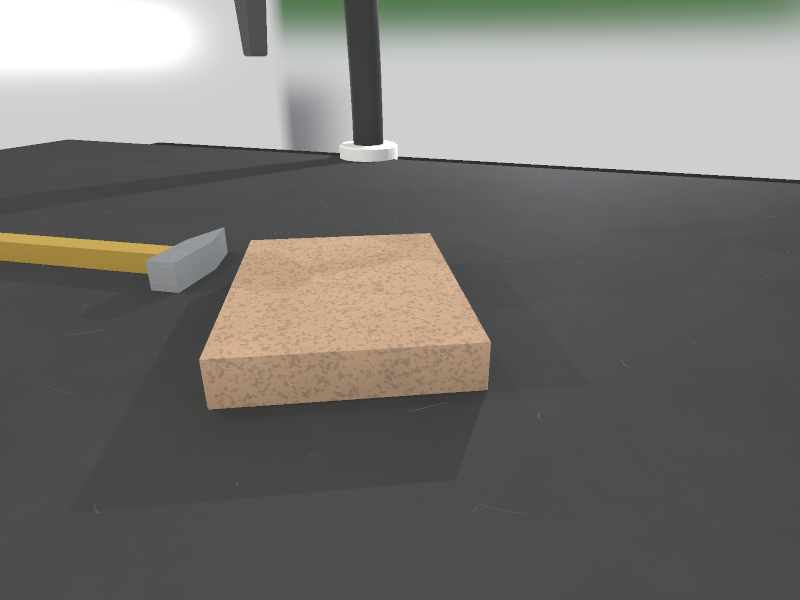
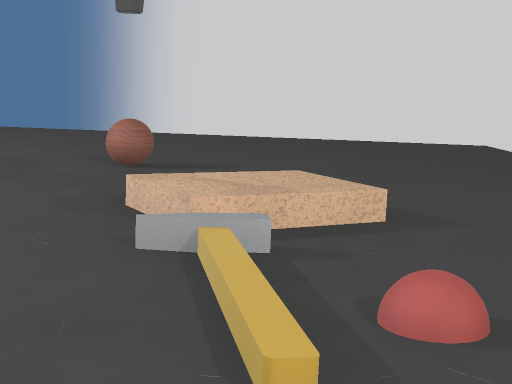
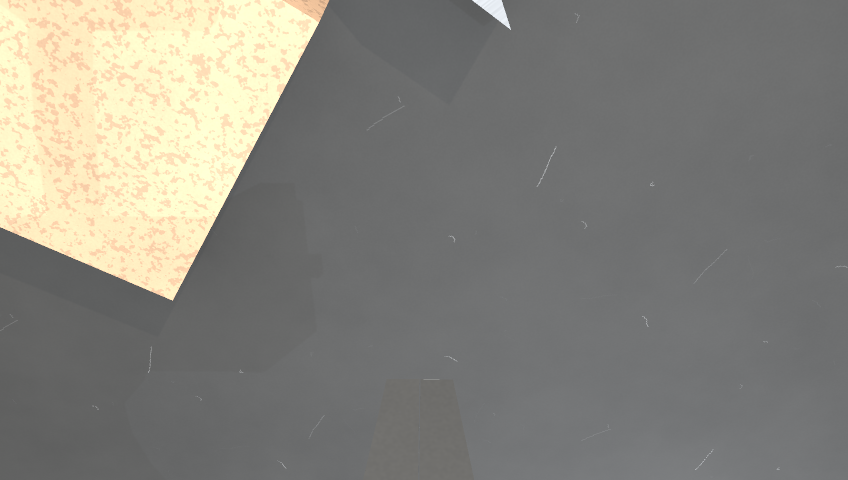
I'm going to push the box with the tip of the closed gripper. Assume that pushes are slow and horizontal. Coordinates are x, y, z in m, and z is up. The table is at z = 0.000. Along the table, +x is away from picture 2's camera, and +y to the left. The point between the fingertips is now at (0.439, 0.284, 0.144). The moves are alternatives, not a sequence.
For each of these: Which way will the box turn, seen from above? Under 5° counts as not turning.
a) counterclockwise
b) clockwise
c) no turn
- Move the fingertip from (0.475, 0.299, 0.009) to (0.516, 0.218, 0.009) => a
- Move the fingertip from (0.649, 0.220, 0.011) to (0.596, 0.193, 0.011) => b
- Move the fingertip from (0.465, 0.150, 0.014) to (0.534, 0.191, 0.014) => c
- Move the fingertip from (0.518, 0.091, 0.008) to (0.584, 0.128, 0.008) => a
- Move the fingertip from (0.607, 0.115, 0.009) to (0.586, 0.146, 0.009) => c
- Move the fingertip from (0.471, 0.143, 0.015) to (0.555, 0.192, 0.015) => a
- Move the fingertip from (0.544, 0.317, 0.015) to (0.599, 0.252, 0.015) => b
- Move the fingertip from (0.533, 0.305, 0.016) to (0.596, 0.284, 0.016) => b
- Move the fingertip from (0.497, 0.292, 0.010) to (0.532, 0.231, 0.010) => c
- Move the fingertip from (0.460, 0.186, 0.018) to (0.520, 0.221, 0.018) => b
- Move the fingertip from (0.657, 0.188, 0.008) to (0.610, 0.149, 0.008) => b
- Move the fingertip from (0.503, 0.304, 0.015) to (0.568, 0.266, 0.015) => b
